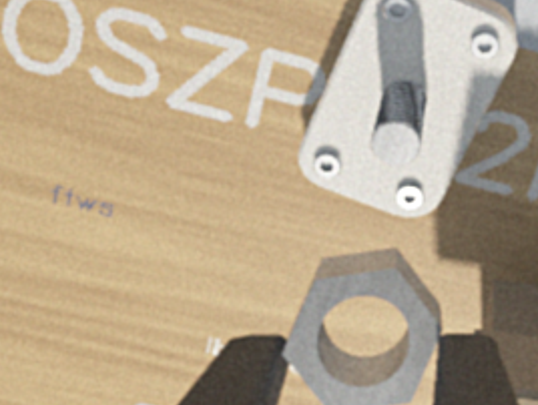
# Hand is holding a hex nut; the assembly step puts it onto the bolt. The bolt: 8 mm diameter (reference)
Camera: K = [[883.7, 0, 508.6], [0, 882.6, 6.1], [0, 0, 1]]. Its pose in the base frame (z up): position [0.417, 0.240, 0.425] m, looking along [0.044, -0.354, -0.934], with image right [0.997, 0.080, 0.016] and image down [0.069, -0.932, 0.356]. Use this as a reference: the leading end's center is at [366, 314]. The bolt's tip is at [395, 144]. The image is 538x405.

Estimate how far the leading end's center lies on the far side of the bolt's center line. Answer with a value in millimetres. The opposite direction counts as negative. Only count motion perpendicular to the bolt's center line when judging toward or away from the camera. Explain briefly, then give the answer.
Leading end at [366, 314], bolt at [395, 144]
Gap along the axis ≈ 46.8 mm
Pushed straight on, it lands at [408, 101]
Its miss has a component of 45.0 px toward the camera
Scale that way ≈ 5.85 px/mm
Offset = 45.0 / 5.85 = 7.7 mm
So: -7.7
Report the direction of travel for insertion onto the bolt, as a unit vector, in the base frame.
[0.00, 0.00, -1.00]
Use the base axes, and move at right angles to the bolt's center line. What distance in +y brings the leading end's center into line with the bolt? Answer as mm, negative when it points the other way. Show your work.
Move right ≈ -0.7 mm, along [0.99, -0.14, 0.00]
Move away from the camera ≈ 7.7 mm, along [-0.14, -0.99, 0.00]
y: -0.7 × -0.14 + 7.7 × -0.99 = -7.5 mm
So: -7.5
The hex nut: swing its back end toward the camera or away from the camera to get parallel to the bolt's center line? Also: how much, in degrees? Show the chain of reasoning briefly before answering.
If it were straight, the hex nut would be seen about 41° from end-on
It's seen about 21° from end-on
Its back end leans 41 - 21 = 20° toward the camera, so its leading end points away from the camera
So: Away, 20°
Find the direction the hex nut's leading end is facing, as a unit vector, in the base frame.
[-0.07, -0.33, -0.94]
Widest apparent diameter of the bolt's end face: 50 px
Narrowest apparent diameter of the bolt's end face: 44 px
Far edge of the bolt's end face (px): [391, 166]
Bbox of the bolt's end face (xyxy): [370, 122, 420, 166]
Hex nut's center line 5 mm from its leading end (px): [364, 334]
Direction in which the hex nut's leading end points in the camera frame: [-0.12, -0.03, 0.99]
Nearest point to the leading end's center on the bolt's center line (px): [348, 372]
